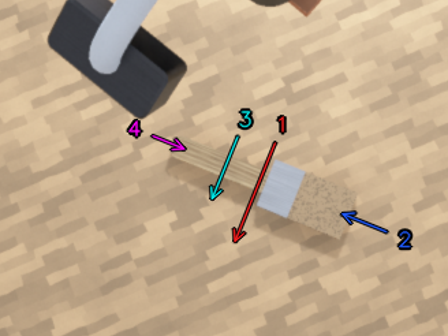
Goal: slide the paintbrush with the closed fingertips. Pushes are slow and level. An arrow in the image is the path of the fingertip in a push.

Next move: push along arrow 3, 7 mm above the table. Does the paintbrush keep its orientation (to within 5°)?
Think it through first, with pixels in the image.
The push goes from (237, 136) to (212, 198).
In the image, it goes mostly down.
The center of mass is at (272, 185).
The push's line passes left of the center of mass.
Pushing down, left of the center of mass, turns it counterclockwise.
Answer: No.
